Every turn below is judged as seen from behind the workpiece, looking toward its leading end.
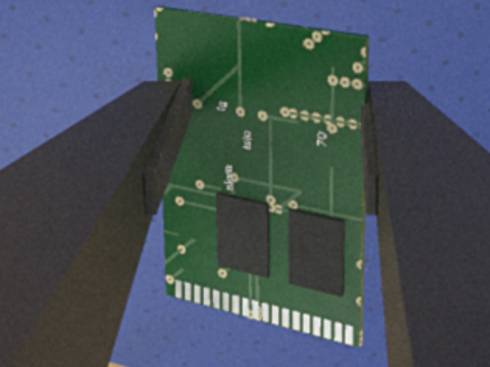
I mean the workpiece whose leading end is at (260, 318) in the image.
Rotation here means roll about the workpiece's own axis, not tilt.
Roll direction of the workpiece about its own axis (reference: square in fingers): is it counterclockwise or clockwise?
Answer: clockwise
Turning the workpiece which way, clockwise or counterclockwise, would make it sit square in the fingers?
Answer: counterclockwise
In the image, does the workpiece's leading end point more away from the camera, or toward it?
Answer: away
